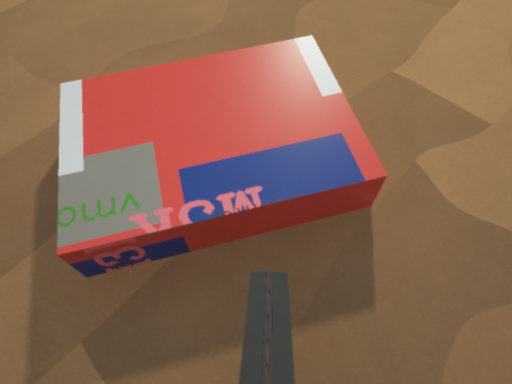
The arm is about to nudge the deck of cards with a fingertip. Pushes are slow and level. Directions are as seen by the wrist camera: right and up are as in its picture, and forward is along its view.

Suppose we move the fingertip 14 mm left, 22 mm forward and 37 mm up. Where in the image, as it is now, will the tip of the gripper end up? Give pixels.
[218, 152]

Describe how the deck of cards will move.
It slides along with almost no turn.
